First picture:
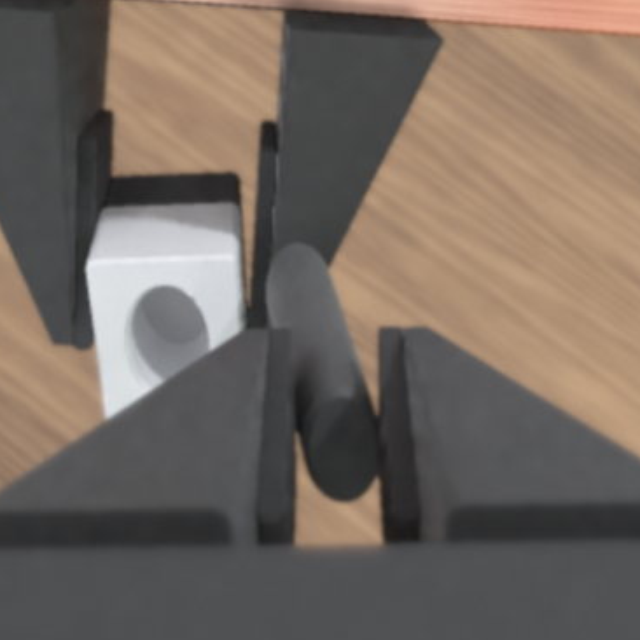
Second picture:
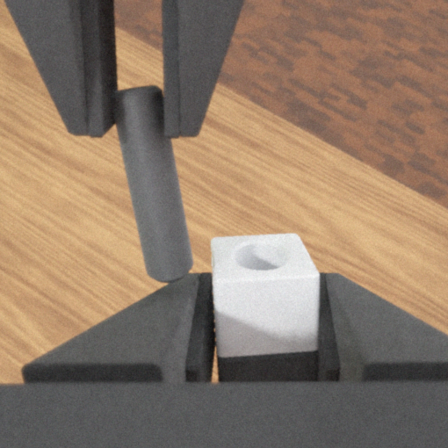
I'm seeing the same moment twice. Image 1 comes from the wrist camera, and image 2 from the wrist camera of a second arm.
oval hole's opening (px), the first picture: (169, 346)
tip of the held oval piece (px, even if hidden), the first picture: (299, 293)
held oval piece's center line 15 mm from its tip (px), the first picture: (320, 366)
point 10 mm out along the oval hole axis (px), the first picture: (163, 395)
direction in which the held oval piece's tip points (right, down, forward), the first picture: [-0.16, -0.48, 0.86]
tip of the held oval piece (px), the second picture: (170, 269)
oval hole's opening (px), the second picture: (260, 254)
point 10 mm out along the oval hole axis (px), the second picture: (259, 199)
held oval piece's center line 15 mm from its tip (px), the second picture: (153, 181)
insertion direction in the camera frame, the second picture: [0.02, 0.95, 0.30]
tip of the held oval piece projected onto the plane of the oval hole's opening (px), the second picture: (170, 272)
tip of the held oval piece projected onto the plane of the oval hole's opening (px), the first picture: (299, 291)
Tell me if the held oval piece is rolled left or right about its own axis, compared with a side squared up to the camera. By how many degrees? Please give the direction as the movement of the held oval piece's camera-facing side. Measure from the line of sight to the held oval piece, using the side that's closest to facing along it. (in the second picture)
2° left
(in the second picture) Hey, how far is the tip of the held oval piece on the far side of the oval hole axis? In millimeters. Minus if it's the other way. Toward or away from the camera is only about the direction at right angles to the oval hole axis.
-7.1
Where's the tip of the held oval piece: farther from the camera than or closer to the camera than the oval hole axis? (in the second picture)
closer
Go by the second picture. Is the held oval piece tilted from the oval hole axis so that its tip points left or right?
right
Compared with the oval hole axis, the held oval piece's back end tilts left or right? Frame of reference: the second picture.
left
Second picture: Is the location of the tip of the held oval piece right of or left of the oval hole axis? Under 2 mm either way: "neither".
left
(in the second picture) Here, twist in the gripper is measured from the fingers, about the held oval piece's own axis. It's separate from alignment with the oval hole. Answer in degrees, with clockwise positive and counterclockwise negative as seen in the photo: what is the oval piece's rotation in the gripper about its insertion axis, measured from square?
-4°
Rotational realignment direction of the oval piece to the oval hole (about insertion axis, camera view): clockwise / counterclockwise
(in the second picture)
clockwise
